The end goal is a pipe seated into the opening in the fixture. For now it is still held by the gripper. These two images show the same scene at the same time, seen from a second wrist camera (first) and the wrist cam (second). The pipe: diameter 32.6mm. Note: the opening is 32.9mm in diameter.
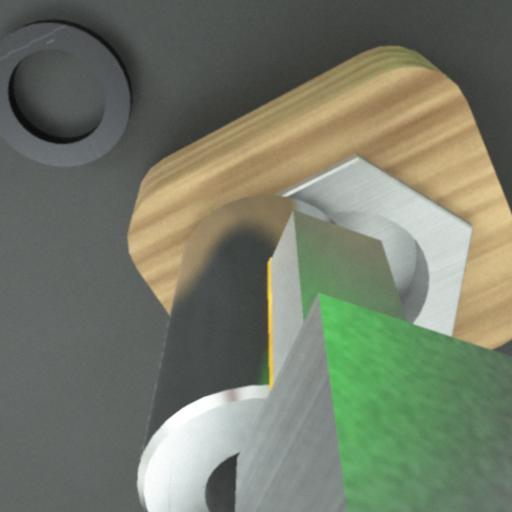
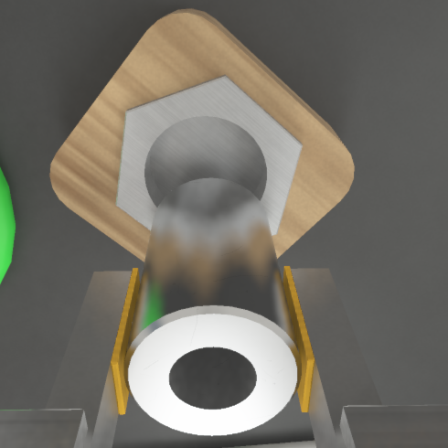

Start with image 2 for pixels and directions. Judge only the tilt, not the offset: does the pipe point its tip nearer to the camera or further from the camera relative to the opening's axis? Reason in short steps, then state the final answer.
Tip at (210, 231)
50 mm back along its center line: (212, 365)
If it were straight, that would be at (202, 357)
The difference has a component of 6.8 px further from the camera
At about 4.06 px/mm, that's 6.8 / 4.06 = 1.7 mm
Its back end leans asin(1.7 / 50) = 2° that way, so its tip points nearer to the camera
=> Nearer
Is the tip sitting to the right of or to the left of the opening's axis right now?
Right
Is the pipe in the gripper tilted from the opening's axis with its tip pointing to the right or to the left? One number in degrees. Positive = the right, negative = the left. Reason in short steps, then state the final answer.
Tip at (210, 231)
50 mm back along its center line: (212, 365)
If it were straight, that would be at (202, 357)
The difference has a component of 10.7 px to the right
At about 5.34 px/mm, that's 10.7 / 5.34 = 2.0 mm
Its back end leans asin(2.0 / 50) = 2° that way, so its tip points to the left
=> -2
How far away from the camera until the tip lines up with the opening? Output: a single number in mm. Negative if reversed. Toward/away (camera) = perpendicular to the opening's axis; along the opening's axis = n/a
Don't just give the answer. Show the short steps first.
Image 2: tip at (210, 231), opening at (205, 176)
Image 1: tip at (267, 275), opening at (344, 289)
Let g be the gap along the axis, d the offset away from image 2's camera, and s the offset to the right in image 2
s ≈ 2.6 mm
In image 2 it looks 15.0 mm out along the axis: 0.37 g + 0.93 d - 0.03 s = 15.0
In image 1 it looks -6.6 mm out along the axis: 0.52 g - 0.59 d + 0.62 s = -6.6
Solving: g = 1.8 mm, d = 15.5 mm
=> -15.5
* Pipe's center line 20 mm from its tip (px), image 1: (268, 336)
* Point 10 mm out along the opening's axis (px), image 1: (353, 316)
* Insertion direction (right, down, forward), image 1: [-0.05, -0.47, 0.88]
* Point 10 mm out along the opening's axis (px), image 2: (203, 191)
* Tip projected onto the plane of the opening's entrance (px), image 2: (210, 228)
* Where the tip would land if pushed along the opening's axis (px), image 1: (266, 270)
